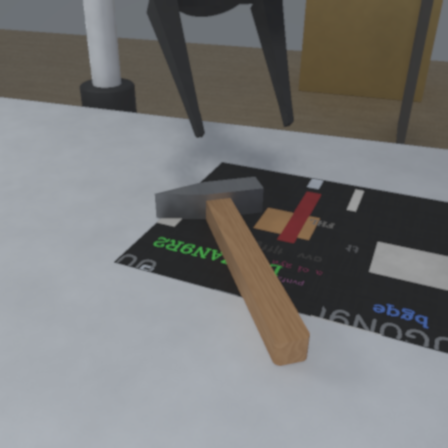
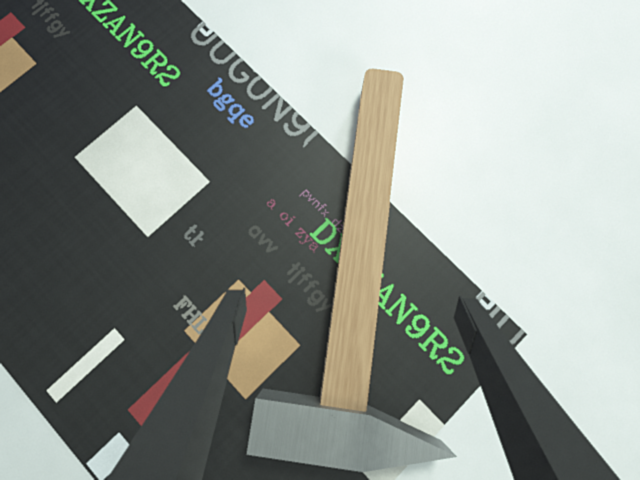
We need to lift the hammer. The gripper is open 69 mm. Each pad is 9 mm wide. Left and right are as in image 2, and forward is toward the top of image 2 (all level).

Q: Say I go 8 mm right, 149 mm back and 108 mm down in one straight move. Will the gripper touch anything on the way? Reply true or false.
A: true
